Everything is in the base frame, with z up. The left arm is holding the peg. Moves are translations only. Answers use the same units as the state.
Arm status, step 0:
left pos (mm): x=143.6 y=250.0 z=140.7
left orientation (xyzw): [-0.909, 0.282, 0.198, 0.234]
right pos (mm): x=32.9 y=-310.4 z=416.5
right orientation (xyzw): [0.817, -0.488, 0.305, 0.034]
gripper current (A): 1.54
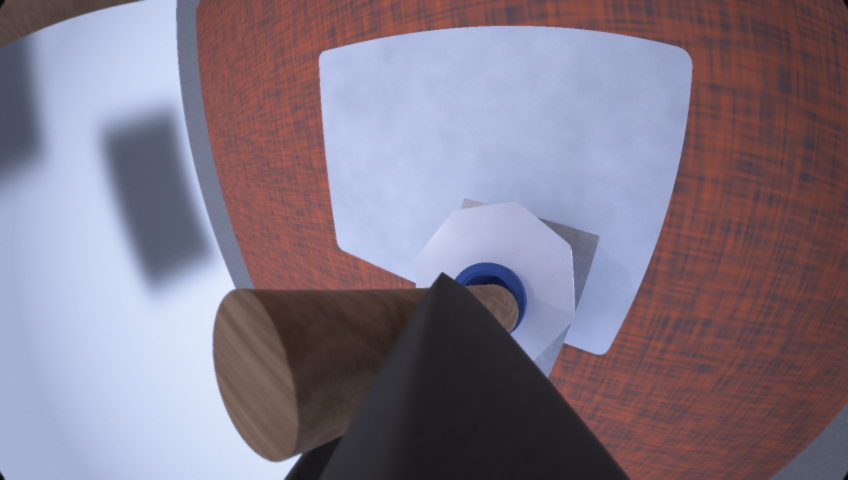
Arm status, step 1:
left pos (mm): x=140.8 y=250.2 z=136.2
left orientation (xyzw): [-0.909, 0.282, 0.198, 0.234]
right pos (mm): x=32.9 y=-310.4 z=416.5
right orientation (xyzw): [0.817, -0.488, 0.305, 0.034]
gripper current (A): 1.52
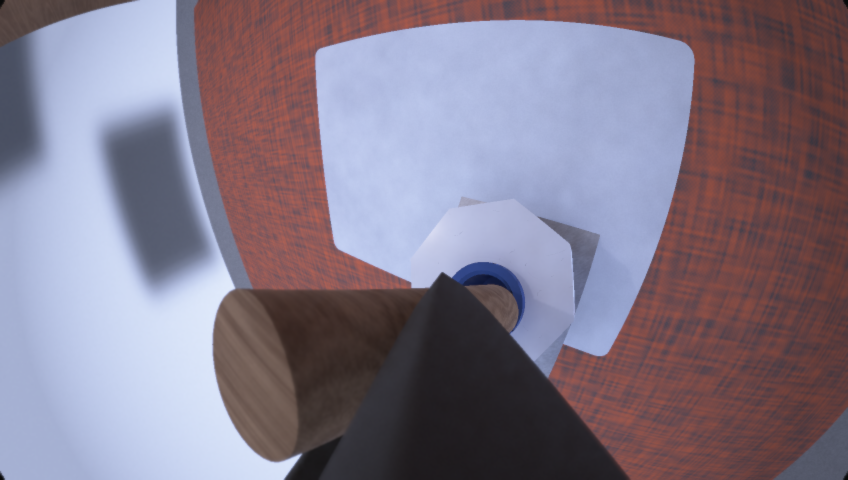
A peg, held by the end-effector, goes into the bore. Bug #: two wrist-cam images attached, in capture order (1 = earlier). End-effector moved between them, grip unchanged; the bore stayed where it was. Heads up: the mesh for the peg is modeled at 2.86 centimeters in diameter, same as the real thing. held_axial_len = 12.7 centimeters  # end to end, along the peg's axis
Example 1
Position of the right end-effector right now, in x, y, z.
x=32.9 y=-310.4 z=416.5

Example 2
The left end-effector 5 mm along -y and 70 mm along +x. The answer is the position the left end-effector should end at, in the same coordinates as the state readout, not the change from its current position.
x=210.8 y=245.2 z=136.2

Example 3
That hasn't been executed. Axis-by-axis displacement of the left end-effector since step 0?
x=-2.8 y=0.2 z=-4.5
